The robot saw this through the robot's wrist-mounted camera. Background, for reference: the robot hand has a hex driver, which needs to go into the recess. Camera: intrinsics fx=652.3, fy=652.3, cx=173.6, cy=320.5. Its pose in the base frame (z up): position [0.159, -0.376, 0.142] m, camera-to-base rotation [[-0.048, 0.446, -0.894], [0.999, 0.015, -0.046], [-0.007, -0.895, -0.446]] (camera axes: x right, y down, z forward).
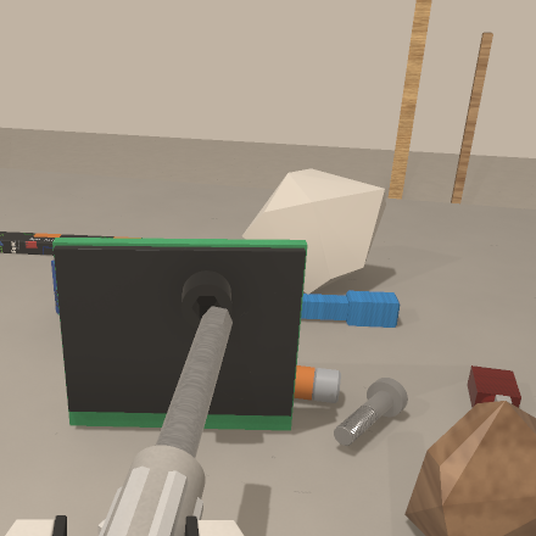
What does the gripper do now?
Tilt the hex driver's rear end 9° right and 3° closer to the camera, pivoting on its tip. Turn it 8° counterclockwise, as seen from its rear end. Move the hex driver 3.5 mm left and 7.6 mm farther from the camera. Then slide it straight in.
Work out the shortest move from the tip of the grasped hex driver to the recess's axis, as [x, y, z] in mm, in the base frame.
[0.0, -3.3, -7.7]
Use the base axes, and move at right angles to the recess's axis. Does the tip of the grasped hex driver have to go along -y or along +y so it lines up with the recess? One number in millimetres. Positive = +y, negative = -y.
-3.3
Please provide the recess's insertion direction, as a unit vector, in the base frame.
[-1.00, 0.00, 0.00]
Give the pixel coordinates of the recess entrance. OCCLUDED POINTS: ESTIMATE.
(206, 307)
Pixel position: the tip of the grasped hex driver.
(217, 318)
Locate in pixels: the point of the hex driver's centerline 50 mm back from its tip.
(184, 423)
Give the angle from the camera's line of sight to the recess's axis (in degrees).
25°
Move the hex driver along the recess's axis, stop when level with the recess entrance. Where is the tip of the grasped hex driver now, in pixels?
(217, 286)
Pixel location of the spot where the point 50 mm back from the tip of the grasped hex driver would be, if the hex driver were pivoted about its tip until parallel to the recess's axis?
(220, 416)
